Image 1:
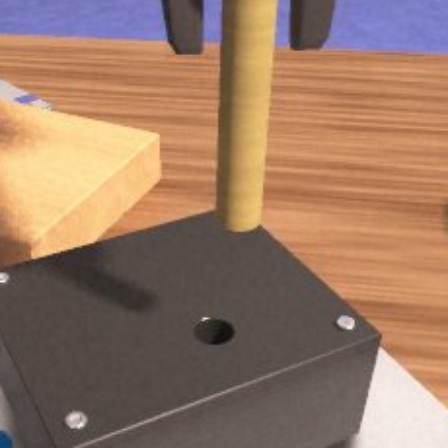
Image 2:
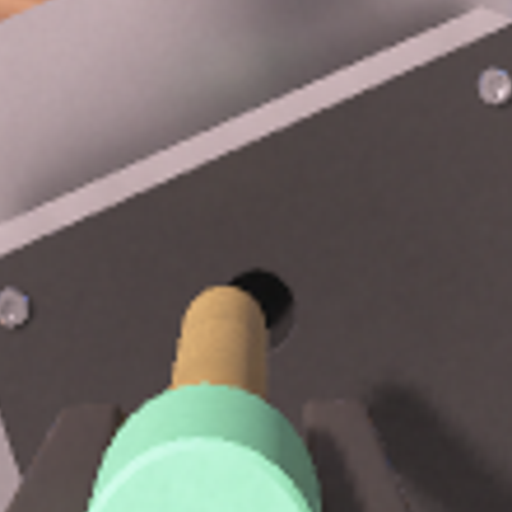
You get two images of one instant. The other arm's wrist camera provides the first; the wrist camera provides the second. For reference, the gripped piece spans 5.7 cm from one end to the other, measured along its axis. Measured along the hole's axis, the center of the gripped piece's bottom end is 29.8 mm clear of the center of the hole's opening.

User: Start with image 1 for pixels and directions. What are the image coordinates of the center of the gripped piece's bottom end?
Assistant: x=237, y=221
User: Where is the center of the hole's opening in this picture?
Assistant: x=213, y=330
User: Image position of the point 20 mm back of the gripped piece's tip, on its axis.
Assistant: x=243, y=114
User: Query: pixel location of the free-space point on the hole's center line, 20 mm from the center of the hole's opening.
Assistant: x=216, y=252
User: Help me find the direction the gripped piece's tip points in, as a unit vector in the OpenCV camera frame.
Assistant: [0.01, 0.77, 0.64]
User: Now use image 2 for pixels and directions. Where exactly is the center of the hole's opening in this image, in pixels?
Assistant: x=258, y=312
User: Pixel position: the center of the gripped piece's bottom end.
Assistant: x=224, y=331
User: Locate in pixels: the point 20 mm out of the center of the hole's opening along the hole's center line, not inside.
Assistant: x=257, y=360
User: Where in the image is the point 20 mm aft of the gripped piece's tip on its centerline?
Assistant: x=218, y=394
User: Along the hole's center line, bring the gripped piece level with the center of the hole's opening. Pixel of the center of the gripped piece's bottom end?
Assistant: x=231, y=264
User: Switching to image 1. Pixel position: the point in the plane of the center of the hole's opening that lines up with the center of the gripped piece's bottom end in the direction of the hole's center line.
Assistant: x=230, y=345
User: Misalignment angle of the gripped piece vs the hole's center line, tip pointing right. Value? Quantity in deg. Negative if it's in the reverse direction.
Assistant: 0
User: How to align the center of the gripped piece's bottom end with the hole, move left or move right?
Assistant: Left
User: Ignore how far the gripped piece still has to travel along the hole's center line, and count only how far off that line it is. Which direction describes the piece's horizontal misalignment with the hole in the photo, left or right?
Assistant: Right
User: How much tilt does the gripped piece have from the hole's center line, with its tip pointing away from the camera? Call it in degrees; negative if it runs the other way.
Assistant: 0
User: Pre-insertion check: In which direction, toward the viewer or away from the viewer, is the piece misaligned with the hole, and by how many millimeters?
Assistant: Toward the viewer, 4.5 mm
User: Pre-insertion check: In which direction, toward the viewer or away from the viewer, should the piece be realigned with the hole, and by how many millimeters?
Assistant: Away from the viewer, 4.5 mm
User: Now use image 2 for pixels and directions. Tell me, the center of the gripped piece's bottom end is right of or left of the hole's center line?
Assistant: Left
